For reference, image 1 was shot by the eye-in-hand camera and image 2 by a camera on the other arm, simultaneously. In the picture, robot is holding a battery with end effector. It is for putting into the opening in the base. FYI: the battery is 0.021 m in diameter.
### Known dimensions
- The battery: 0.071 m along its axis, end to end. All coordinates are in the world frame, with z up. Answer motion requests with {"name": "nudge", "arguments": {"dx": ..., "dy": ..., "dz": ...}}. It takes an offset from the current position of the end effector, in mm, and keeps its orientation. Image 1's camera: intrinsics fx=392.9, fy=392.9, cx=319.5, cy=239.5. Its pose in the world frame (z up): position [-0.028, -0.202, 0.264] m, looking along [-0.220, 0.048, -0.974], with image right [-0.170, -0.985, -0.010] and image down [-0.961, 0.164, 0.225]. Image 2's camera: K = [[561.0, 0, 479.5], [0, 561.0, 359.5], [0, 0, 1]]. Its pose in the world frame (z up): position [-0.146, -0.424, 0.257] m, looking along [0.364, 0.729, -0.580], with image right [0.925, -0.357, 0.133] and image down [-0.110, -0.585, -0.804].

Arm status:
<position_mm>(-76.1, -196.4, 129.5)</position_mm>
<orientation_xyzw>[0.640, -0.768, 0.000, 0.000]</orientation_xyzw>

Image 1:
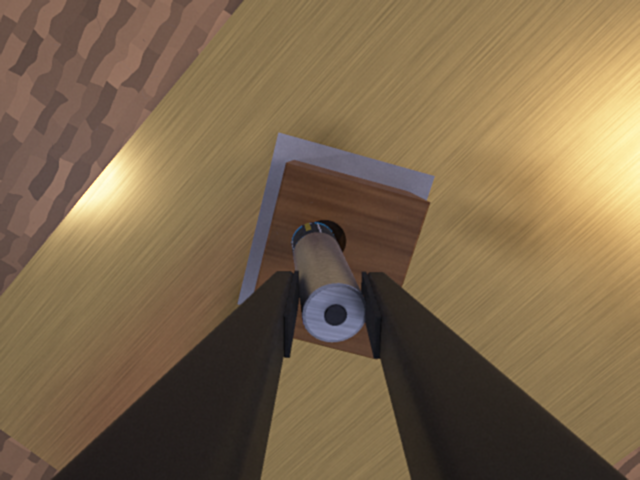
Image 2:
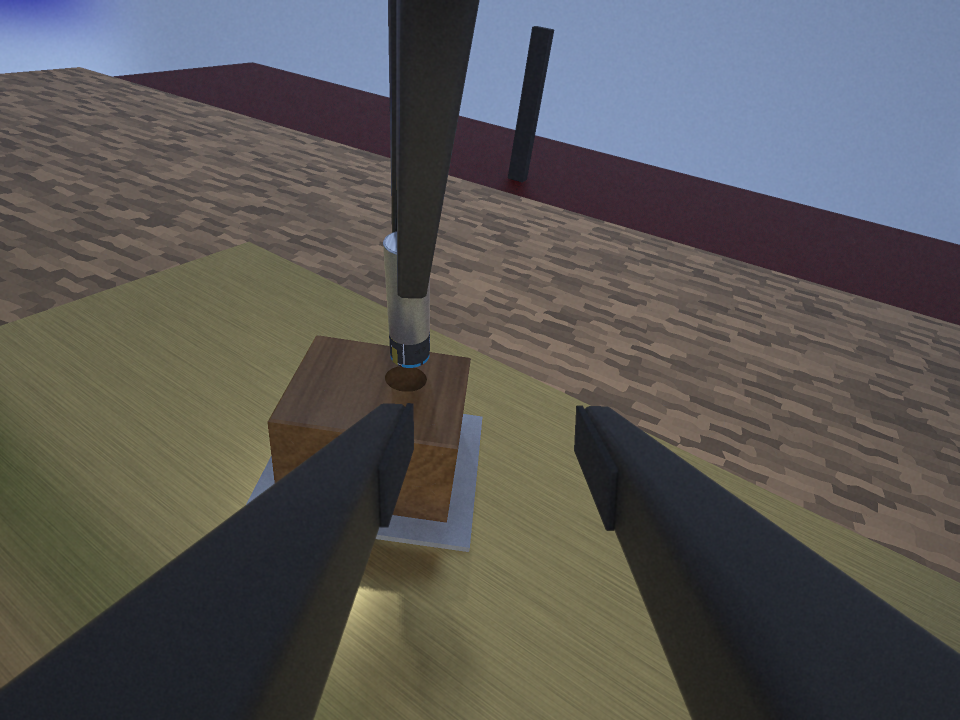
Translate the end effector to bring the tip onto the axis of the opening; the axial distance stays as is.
{"name": "nudge", "arguments": {"dx": -2.9, "dy": -5.0, "dz": 0.0}}
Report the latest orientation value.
[0.640, -0.768, 0.000, 0.000]
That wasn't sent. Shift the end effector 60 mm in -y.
{"name": "nudge", "arguments": {"dx": 0.0, "dy": -60.0, "dz": 0.0}}
